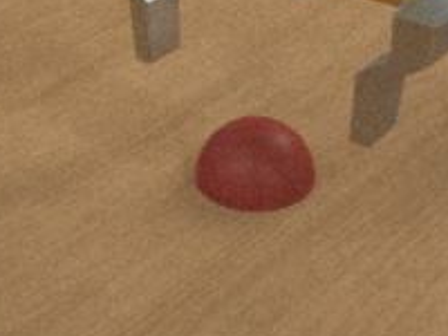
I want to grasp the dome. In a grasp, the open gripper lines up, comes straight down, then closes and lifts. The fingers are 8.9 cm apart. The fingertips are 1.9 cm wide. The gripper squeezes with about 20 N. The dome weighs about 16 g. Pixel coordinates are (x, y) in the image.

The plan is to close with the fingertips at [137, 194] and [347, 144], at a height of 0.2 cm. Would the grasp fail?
No
